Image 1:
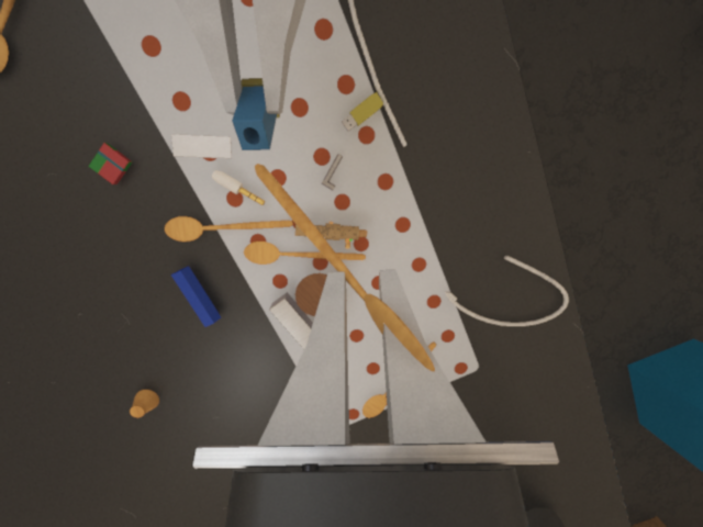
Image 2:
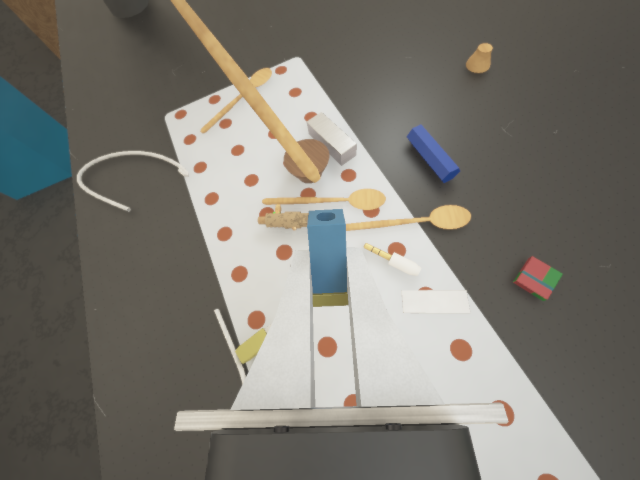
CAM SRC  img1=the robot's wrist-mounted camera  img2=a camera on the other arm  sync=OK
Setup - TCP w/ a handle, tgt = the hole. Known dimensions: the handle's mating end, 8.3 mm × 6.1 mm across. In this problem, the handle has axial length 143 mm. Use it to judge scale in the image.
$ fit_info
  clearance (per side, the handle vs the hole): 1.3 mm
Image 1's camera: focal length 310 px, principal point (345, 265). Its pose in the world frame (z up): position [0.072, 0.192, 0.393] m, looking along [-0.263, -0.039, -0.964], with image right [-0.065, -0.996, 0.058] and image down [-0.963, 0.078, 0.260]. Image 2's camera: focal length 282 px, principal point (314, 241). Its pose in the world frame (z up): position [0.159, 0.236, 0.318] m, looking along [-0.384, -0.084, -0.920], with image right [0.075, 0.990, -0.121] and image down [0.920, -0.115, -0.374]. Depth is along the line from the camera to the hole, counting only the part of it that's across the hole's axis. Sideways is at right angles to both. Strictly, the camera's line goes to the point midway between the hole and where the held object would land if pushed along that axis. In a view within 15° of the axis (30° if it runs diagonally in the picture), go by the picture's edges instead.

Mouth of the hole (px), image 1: (251, 136)
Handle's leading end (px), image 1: (257, 167)
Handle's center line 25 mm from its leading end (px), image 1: (278, 192)
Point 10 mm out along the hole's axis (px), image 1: (248, 147)
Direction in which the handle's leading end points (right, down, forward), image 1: [-0.57, -0.68, 0.47]
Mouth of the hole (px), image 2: (325, 216)
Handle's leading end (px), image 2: (317, 180)
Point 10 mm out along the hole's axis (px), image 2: (324, 195)
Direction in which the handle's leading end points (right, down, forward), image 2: [0.61, 0.71, 0.35]
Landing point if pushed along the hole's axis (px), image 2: (319, 209)
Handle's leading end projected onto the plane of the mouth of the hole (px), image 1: (261, 151)
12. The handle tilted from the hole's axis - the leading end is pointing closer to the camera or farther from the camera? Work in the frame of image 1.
Farther
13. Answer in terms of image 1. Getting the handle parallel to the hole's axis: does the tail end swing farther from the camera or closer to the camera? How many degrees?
16° farther
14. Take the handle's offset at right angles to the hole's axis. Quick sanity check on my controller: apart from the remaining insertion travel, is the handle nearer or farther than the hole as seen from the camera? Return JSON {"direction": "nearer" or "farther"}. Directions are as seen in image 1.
{"direction": "farther"}
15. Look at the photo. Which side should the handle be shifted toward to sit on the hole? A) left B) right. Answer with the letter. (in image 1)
A
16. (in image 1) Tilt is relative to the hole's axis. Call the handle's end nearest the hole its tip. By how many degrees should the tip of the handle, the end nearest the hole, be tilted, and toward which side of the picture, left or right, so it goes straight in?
30° to the right
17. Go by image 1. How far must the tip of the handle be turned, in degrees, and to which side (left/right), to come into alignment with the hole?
30 degrees, right
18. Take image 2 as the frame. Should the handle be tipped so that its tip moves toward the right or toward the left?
Its tip should move toward the left.
